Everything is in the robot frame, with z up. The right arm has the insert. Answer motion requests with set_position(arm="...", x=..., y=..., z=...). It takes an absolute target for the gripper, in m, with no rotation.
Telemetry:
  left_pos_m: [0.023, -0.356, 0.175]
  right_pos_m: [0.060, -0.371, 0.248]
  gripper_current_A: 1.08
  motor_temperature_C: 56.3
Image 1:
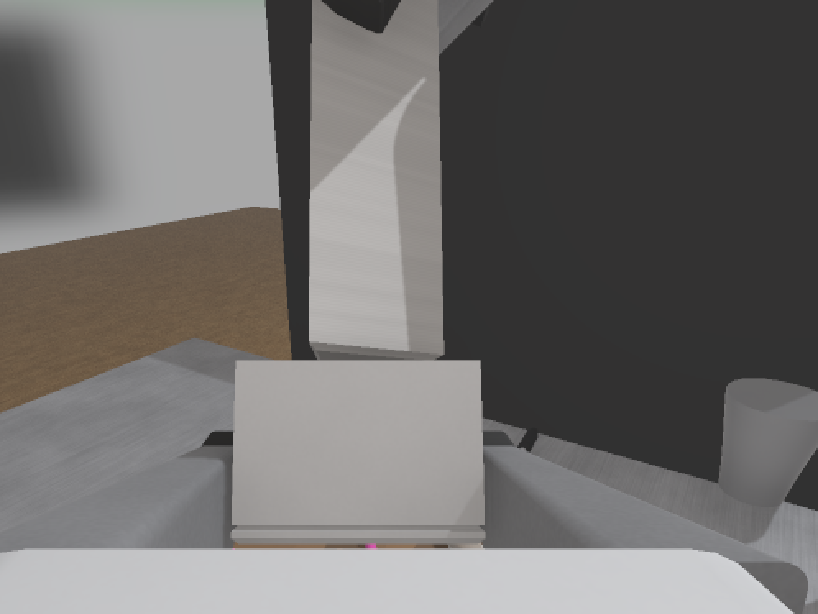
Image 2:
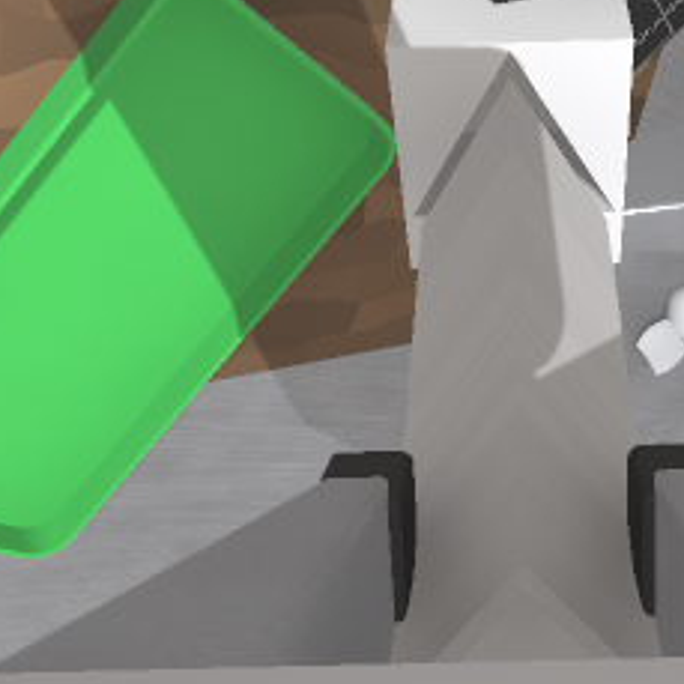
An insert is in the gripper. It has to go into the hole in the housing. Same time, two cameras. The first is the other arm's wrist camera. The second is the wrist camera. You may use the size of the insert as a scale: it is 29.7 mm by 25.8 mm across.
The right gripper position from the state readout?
[0.060, -0.371, 0.248]
